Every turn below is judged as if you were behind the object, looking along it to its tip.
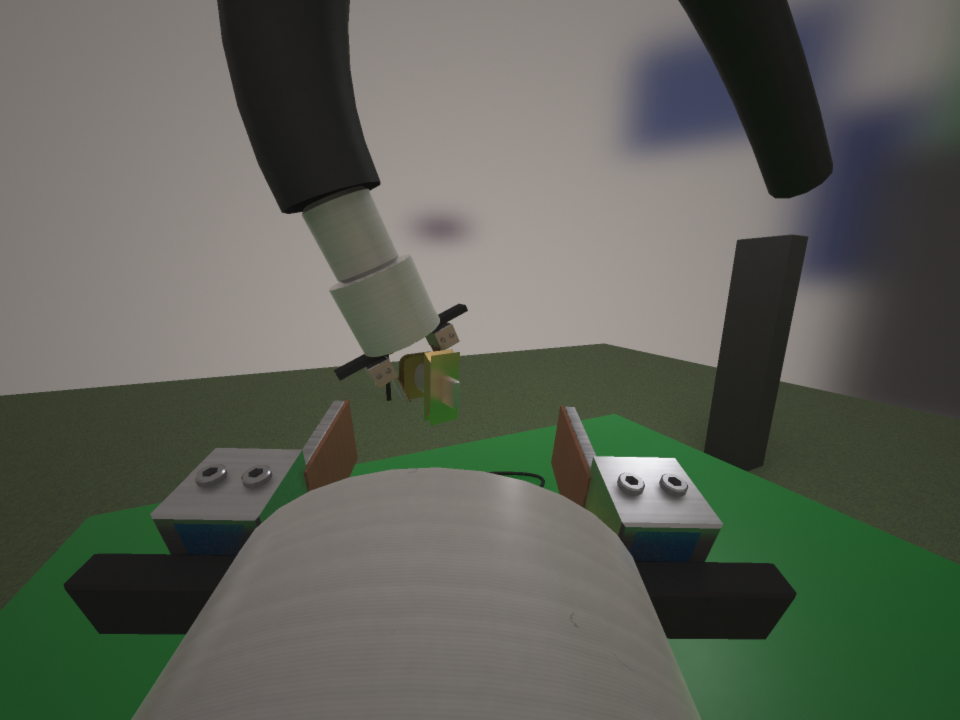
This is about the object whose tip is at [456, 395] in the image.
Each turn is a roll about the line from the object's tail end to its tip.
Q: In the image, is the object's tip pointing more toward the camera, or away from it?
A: Toward

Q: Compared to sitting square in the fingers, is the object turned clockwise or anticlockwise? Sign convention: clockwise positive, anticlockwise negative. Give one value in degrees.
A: -25
